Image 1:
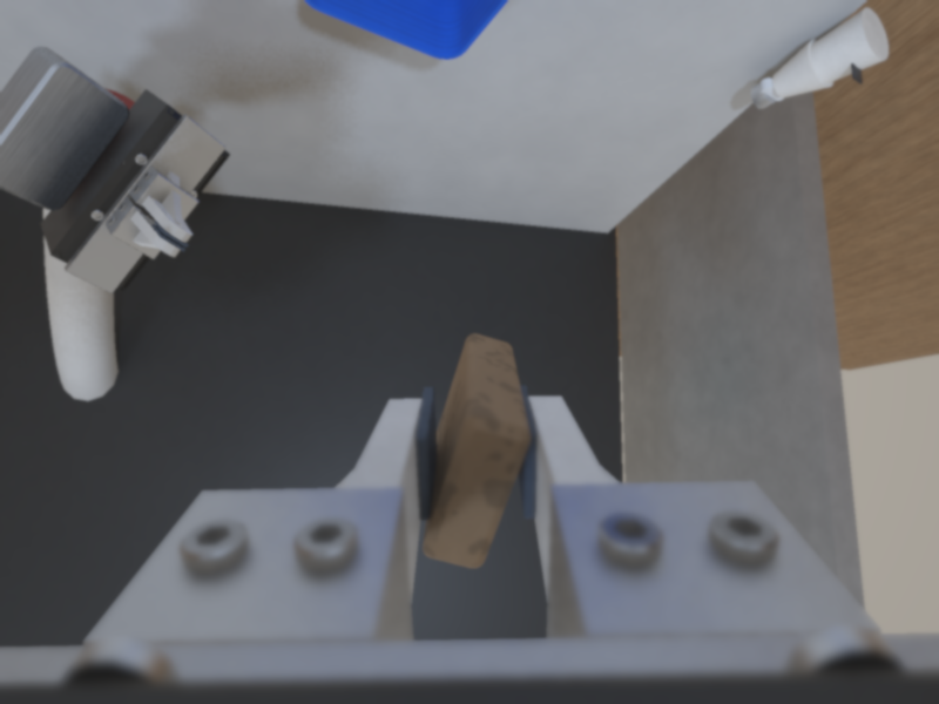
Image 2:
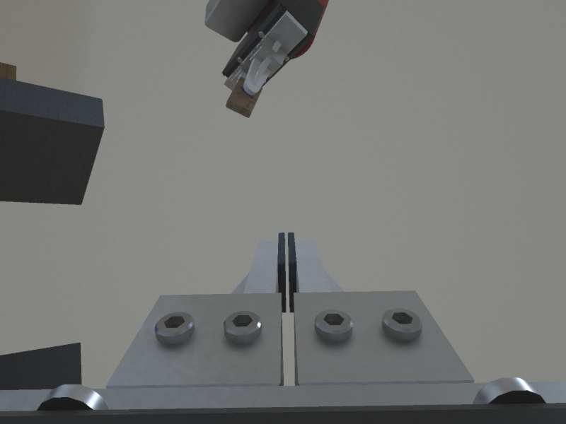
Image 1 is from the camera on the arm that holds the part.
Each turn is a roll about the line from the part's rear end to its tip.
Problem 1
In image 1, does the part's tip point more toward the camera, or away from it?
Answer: away

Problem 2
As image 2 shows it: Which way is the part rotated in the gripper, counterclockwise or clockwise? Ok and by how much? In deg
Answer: counterclockwise, 18°

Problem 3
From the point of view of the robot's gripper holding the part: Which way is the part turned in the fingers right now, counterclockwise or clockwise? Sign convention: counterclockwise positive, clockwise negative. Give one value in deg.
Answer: -18
